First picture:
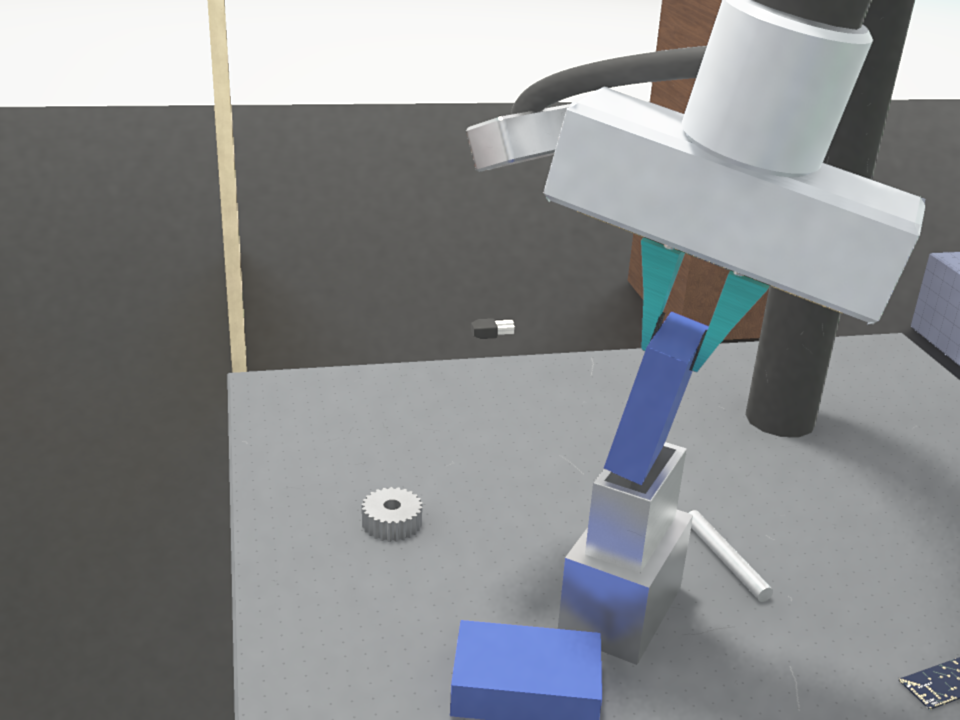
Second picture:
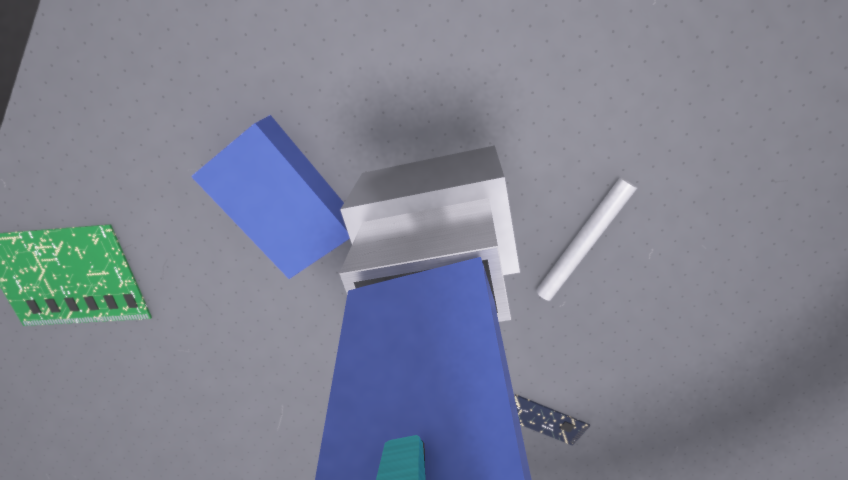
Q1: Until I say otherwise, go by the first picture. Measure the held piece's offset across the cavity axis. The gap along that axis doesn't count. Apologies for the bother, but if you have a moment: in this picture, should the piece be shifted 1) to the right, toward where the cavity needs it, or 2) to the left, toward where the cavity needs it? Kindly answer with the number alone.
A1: 1

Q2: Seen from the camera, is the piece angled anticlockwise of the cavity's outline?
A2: Yes

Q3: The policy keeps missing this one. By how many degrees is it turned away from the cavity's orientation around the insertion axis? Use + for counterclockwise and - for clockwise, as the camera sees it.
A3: 4.2°

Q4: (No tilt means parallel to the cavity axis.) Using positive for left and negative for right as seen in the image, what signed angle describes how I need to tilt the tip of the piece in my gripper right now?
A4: -10.5°

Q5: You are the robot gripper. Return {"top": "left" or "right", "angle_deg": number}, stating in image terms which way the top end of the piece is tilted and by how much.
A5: {"top": "right", "angle_deg": 10.5}

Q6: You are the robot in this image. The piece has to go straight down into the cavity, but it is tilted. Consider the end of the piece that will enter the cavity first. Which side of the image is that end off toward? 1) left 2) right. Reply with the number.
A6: 1

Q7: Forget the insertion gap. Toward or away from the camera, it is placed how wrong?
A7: Too far away from the camera

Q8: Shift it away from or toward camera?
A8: Toward

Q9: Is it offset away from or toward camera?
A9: Away
